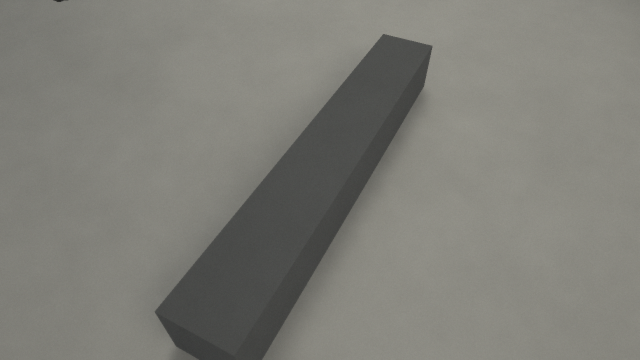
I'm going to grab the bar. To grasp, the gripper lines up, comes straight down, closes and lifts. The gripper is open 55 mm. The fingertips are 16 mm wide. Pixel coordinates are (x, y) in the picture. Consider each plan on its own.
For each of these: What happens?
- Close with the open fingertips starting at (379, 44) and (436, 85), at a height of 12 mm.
It slips out as the fingers close.
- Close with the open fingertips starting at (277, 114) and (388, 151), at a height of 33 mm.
The fingers miss it, and close on air.
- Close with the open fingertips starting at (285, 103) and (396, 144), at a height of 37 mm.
The fingers miss it, and close on air.
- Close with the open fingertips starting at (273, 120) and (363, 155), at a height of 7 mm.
A finger hits the bar on the way in.
